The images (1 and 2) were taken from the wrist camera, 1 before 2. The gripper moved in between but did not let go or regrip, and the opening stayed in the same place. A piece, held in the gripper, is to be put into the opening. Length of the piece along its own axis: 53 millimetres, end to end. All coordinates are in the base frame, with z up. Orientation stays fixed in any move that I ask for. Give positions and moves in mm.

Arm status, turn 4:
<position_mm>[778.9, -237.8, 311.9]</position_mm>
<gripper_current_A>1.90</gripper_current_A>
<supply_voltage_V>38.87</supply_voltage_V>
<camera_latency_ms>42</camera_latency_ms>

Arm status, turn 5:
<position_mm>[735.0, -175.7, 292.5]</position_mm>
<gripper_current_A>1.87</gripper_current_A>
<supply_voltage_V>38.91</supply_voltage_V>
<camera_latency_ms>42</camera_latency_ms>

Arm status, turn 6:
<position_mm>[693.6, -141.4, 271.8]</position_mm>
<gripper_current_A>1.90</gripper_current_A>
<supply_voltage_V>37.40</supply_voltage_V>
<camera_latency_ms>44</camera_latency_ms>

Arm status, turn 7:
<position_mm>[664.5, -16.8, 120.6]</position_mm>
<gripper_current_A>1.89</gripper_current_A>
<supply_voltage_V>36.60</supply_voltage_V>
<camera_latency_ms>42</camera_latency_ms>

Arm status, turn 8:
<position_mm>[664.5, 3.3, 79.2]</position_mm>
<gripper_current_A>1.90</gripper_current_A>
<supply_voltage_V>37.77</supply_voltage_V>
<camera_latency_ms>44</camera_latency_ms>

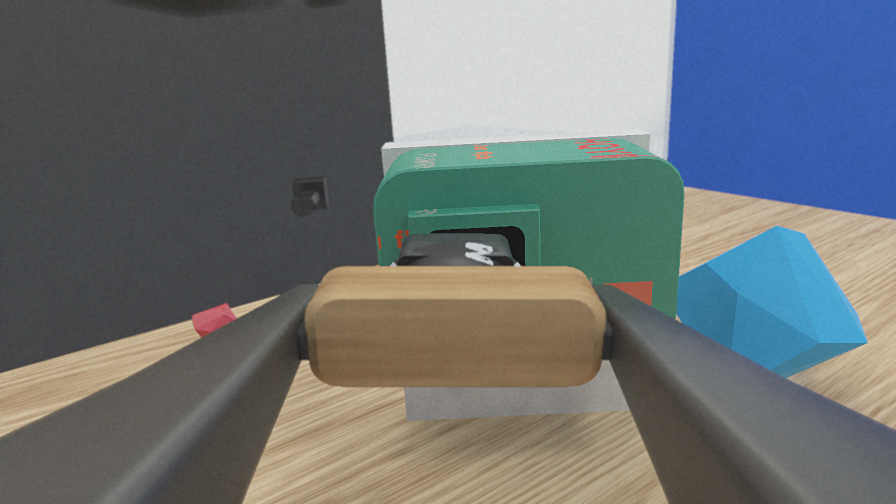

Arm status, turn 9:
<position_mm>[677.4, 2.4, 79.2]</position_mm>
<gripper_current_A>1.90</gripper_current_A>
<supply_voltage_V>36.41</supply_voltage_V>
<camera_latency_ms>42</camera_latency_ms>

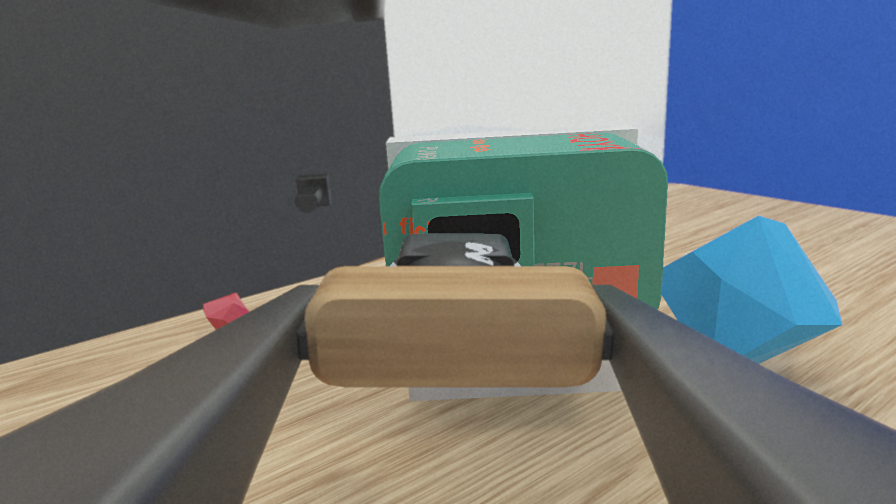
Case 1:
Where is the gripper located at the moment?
[677.4, 2.4, 79.2]
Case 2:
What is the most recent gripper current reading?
1.90 A
